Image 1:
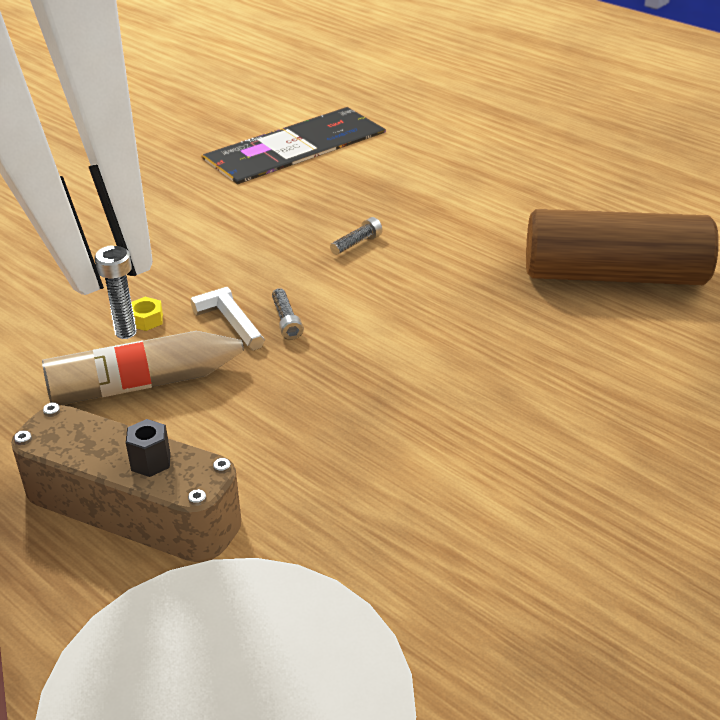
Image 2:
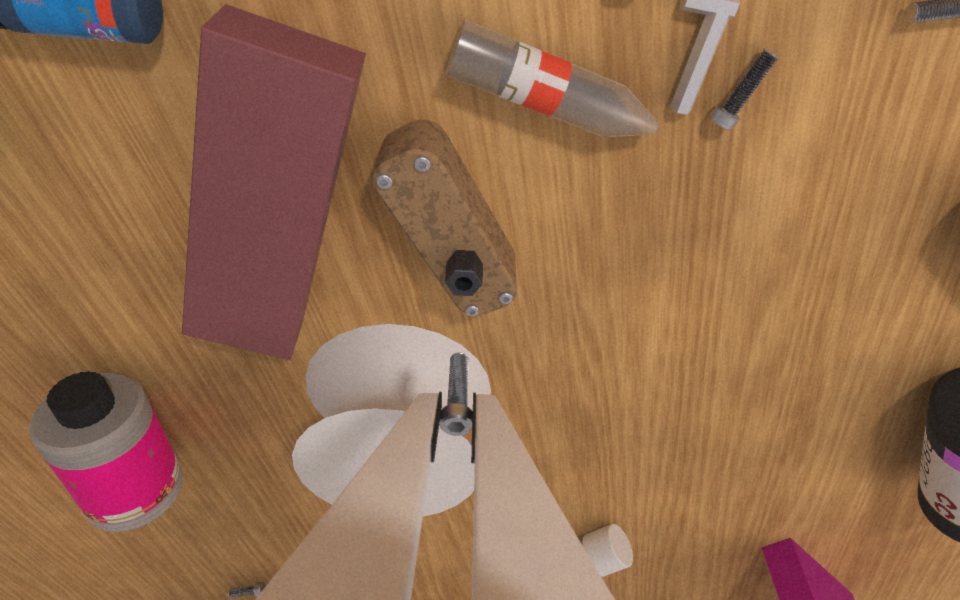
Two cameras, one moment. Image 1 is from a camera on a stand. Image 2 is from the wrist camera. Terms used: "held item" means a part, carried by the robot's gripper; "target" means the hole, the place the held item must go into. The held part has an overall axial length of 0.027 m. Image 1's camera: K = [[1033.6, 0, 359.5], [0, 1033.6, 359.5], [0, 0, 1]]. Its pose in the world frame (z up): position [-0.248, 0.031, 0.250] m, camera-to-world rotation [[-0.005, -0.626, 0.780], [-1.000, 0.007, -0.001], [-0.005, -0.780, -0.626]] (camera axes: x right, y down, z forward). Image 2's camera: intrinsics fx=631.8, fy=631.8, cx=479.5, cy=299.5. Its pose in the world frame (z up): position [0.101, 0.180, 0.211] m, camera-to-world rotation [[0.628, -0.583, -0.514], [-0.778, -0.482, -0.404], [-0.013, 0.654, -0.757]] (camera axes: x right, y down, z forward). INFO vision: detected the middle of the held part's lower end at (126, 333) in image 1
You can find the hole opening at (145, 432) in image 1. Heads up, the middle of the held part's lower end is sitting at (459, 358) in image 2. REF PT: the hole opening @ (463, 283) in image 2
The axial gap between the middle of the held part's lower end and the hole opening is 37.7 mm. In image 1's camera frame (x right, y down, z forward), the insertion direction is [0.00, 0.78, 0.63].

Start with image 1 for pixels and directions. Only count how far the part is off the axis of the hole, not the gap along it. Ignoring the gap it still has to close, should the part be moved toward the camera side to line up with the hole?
Yes

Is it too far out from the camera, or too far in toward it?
Too far out from the camera, 0.7 mm.
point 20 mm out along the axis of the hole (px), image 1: (136, 382)
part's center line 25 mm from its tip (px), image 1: (112, 258)
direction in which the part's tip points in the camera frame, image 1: [0.00, 0.78, 0.63]
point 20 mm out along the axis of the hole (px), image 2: (461, 321)
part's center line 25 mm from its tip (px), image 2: (456, 422)
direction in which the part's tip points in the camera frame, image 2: [0.01, -0.65, 0.76]
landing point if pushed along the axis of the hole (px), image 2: (463, 282)
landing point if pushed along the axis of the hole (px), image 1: (144, 431)
